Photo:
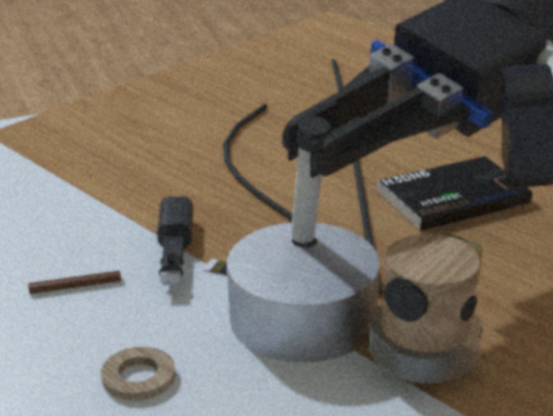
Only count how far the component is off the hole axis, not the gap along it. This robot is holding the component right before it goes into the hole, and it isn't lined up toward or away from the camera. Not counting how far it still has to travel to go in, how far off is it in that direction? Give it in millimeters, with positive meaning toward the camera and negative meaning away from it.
-2 mm
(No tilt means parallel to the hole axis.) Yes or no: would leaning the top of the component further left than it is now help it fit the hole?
yes
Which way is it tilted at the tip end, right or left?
left
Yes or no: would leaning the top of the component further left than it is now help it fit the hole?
yes
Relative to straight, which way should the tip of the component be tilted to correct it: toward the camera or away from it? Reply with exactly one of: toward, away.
toward
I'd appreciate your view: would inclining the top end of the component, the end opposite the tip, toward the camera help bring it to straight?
No
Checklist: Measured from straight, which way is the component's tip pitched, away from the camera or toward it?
The tip is pitched 9° away from the camera.
